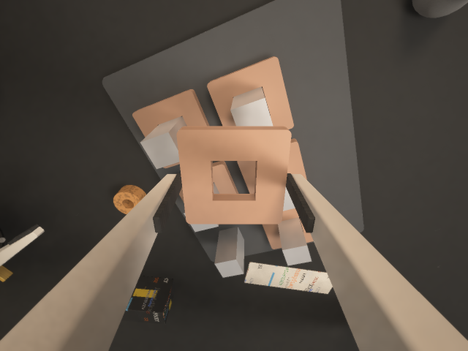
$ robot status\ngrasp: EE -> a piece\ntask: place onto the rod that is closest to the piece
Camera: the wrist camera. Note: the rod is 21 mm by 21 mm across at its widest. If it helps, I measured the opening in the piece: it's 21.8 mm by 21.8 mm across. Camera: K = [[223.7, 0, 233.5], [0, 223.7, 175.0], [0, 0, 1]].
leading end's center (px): (234, 175)
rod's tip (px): (252, 120)
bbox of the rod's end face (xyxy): [230, 97, 274, 141]
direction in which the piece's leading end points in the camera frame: [0.00, -0.42, 0.91]
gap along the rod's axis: 33 mm
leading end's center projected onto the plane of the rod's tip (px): (236, 149)
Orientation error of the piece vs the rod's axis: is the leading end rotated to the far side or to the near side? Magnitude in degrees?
far side, 5.9 degrees
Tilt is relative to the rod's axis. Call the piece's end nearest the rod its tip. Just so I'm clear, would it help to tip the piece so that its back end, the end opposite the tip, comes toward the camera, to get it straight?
No
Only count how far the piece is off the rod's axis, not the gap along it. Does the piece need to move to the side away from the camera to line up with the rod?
No
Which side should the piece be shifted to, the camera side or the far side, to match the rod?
The camera side, 19 mm.
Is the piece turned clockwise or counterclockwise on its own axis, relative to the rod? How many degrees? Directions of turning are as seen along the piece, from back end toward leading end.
clockwise, 20.0 degrees
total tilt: 6.6 degrees
